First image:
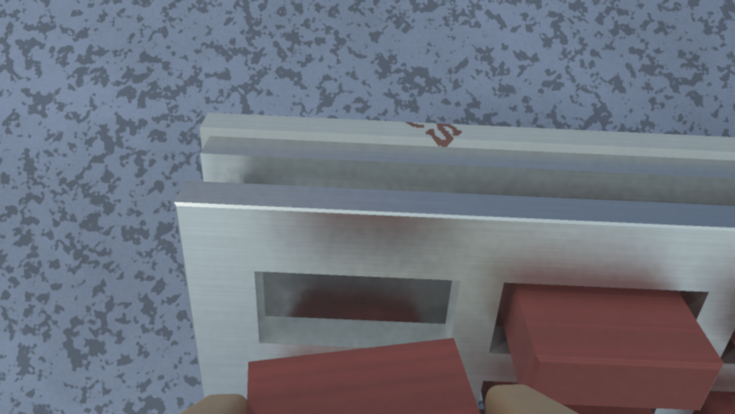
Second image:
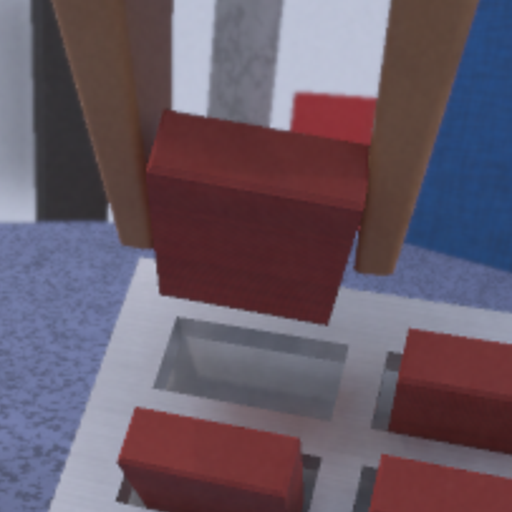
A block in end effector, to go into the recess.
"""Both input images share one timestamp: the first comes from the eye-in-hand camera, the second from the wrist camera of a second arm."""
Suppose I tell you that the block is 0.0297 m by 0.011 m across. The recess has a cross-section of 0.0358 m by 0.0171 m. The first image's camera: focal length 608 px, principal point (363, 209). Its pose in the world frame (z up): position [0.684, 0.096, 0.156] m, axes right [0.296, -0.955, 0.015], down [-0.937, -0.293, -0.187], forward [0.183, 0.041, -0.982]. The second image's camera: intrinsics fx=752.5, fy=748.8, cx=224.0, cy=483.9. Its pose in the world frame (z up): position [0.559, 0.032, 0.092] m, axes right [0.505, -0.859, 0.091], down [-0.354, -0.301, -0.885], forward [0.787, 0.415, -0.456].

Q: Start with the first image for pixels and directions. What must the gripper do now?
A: Tilt the block's rear end 9° left, pivoting on its leading end. Turn it 4° clockwise, as seen from its rear end. Shift the block 5.5 mm farther from the camera. Then guide it straight in.
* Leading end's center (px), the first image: (353, 371)
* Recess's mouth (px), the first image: (355, 313)
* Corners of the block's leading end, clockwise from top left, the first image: (254, 360), (447, 338), (443, 381), (262, 403)
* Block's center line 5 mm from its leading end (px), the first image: (357, 398)
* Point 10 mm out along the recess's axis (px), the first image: (354, 353)
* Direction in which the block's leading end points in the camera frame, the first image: [-0.13, -0.56, 0.82]
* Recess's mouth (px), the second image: (250, 366)
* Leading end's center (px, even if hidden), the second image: (248, 285)
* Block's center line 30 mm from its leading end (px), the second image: (260, 166)
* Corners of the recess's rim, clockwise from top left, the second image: (176, 316), (349, 344), (330, 421), (152, 388)
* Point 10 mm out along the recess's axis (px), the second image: (245, 339)
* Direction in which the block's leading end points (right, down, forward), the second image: [-0.02, 0.30, 0.95]
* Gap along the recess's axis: 19.0 mm
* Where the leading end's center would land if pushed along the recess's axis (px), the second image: (257, 342)
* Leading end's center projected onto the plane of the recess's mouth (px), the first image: (356, 289)
